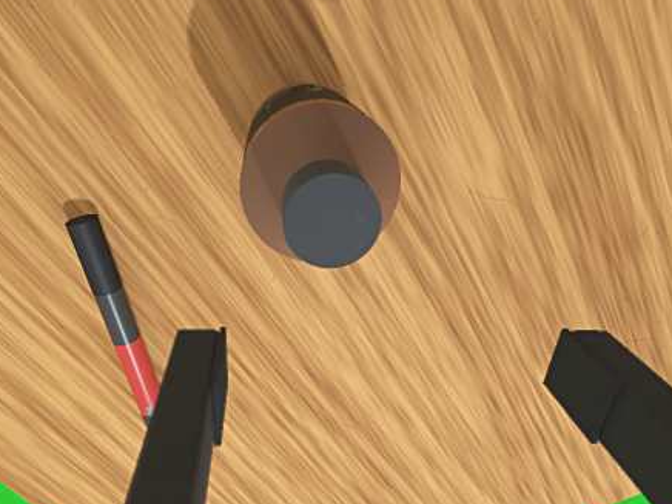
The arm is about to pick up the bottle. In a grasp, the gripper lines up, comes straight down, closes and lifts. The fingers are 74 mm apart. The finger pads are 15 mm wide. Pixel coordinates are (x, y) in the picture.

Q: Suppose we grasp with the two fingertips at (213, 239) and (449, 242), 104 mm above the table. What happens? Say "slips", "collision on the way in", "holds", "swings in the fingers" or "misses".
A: holds
